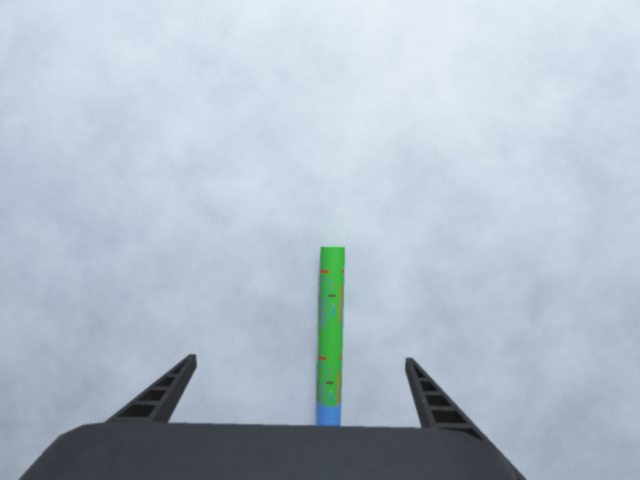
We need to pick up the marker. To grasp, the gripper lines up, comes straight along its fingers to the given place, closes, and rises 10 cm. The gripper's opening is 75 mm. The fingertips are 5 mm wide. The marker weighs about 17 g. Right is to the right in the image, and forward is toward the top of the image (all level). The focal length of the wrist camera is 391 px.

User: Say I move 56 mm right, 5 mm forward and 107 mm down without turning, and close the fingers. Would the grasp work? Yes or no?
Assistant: No

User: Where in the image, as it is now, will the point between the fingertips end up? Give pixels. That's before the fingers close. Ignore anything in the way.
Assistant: (400, 299)

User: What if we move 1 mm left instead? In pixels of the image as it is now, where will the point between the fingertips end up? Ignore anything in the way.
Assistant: (298, 361)

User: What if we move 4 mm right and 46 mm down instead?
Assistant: (315, 331)

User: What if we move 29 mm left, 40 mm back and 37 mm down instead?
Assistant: (242, 424)

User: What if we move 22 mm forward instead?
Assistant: (300, 299)

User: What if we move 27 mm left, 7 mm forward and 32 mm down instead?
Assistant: (243, 322)

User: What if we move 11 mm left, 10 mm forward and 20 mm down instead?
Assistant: (278, 320)

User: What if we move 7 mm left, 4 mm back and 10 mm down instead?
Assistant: (283, 362)
